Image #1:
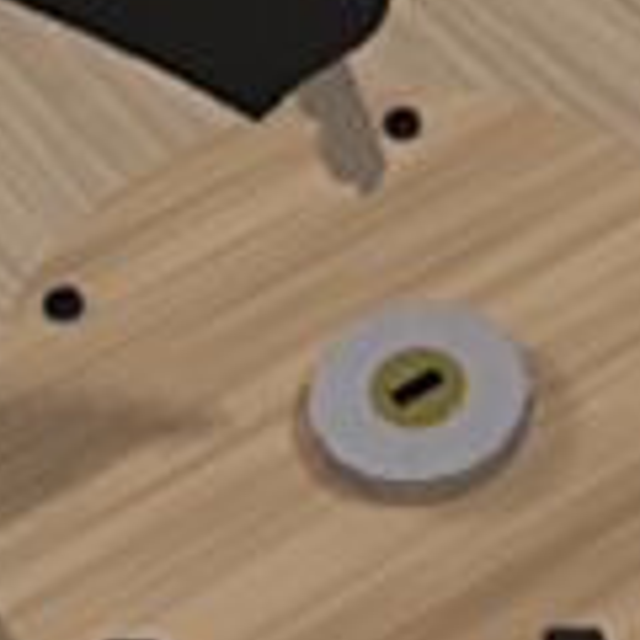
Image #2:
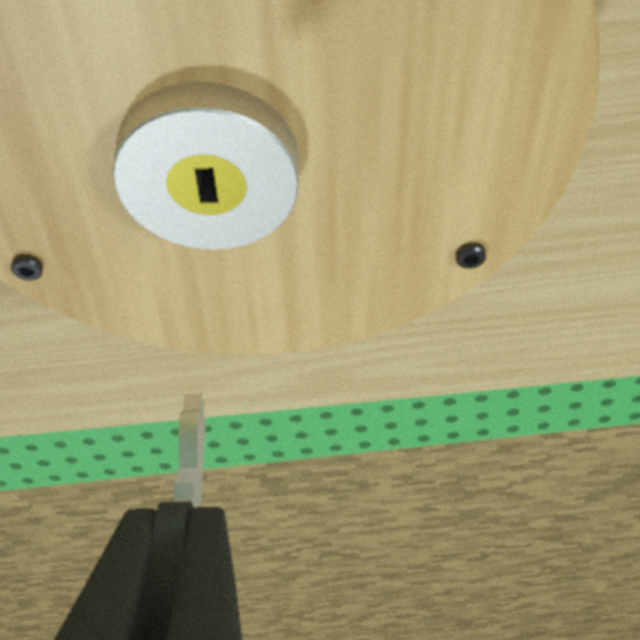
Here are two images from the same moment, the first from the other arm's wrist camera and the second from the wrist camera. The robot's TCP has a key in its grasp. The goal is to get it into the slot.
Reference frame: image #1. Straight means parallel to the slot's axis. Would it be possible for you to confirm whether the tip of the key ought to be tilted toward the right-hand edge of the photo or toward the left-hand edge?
It ought to be tilted toward the left-hand edge.

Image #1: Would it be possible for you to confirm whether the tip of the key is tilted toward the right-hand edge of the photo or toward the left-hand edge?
It is tilted toward the right-hand edge.

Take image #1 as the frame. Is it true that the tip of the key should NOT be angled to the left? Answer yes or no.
no
